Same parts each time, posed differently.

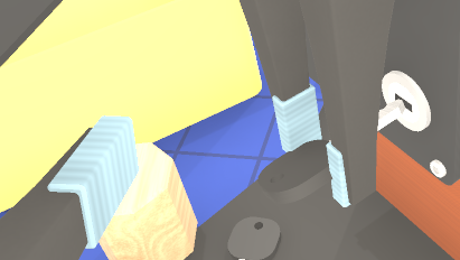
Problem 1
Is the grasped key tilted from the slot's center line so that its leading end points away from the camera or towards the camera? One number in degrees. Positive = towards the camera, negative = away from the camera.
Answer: 5.1
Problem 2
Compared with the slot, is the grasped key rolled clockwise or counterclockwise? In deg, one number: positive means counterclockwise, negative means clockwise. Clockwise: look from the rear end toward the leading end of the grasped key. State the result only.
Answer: 26.4
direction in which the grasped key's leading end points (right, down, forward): [0.81, -0.50, 0.32]

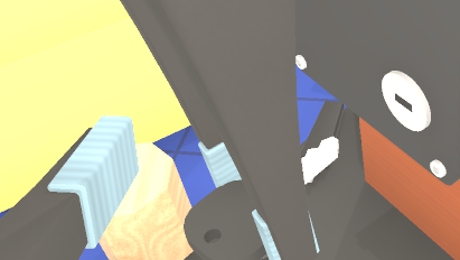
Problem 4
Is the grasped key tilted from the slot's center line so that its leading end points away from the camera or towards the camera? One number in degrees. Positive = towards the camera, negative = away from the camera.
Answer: -6.7
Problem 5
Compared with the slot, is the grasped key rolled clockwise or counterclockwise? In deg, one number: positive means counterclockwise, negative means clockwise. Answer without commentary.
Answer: 1.0
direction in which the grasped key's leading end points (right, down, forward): [0.69, -0.51, 0.51]

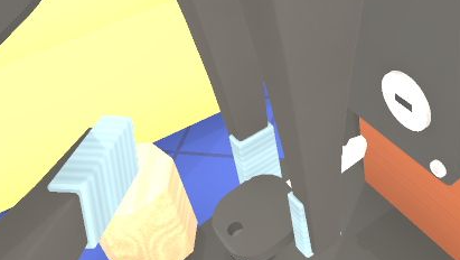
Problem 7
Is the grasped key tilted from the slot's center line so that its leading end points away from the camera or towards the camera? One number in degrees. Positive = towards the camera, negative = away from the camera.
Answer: 8.3
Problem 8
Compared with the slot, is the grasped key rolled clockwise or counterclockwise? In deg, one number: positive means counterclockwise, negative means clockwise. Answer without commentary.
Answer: 0.0
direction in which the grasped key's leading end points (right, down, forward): [0.79, -0.54, 0.27]

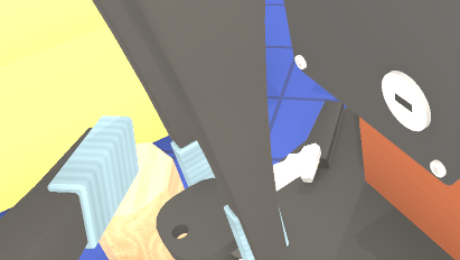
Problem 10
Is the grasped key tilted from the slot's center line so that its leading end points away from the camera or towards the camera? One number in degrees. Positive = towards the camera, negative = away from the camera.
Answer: 1.2
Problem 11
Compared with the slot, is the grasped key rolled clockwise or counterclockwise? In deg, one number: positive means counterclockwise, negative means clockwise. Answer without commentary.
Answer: 0.0
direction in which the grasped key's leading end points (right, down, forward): [0.79, -0.48, 0.39]

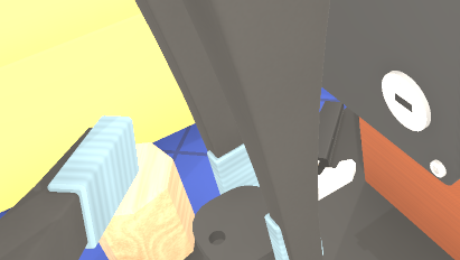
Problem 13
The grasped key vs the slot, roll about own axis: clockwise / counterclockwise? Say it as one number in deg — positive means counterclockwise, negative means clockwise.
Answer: -4.3
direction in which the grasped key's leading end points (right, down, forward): [0.81, -0.41, 0.41]

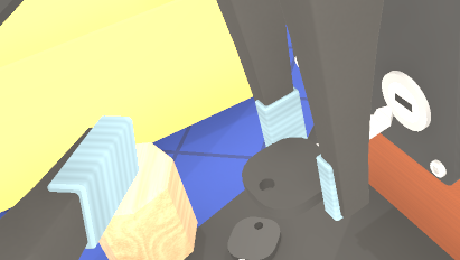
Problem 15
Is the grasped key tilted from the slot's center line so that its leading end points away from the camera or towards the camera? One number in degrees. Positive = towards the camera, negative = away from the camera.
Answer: 0.0
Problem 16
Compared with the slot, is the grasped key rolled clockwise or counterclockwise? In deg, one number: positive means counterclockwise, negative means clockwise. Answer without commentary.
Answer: 0.0
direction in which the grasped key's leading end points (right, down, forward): [0.79, -0.46, 0.40]

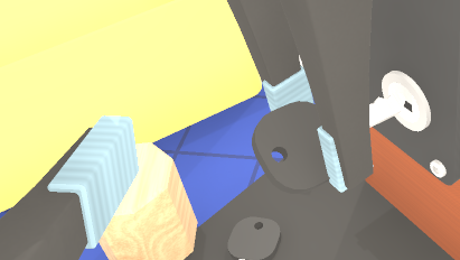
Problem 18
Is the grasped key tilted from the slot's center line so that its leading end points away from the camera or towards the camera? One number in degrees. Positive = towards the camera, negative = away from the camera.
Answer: -5.8
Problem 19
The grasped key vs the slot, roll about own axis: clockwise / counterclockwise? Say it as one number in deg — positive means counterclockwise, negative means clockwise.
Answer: -31.8
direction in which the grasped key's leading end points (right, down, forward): [0.80, -0.35, 0.48]

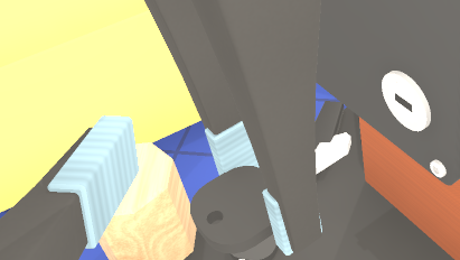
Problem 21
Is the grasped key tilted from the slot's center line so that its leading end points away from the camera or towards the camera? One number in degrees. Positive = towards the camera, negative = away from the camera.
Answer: 0.0
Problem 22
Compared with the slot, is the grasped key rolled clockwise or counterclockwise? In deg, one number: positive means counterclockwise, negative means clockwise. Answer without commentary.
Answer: 0.0
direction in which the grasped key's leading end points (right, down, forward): [0.79, -0.46, 0.41]
